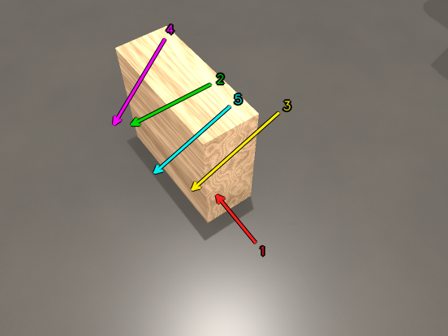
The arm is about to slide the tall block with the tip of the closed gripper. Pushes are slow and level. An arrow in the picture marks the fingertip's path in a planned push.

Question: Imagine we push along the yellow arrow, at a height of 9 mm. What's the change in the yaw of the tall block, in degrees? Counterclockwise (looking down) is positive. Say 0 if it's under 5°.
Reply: -39
